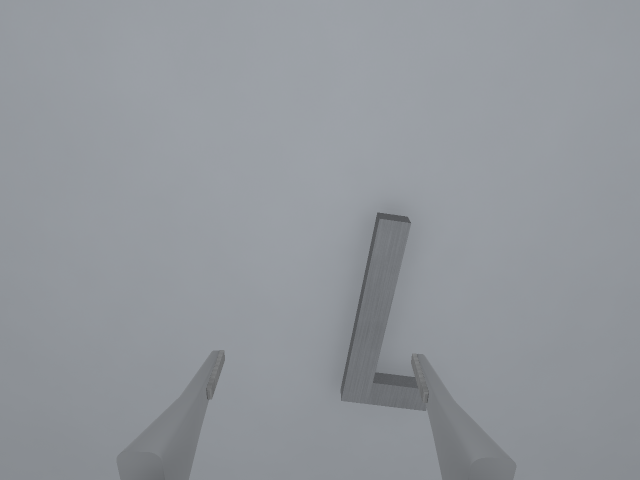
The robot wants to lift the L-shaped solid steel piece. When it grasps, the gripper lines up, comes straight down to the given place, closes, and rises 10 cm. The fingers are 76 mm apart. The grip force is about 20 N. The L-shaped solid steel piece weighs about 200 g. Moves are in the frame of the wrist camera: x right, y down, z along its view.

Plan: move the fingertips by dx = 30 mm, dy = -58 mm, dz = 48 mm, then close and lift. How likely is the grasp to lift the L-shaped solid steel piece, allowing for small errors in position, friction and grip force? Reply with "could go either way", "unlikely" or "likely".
could go either way

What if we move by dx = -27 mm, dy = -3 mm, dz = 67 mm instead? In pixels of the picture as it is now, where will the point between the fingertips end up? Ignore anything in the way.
[270, 318]

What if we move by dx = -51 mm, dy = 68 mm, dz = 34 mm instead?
[214, 476]

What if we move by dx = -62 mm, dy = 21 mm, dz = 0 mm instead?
[165, 408]

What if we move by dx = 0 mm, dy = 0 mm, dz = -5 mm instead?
[318, 359]

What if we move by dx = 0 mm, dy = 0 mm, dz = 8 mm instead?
[318, 351]

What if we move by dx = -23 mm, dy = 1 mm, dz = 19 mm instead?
[267, 347]

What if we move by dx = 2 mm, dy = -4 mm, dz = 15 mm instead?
[322, 339]

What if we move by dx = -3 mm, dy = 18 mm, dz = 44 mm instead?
[313, 368]
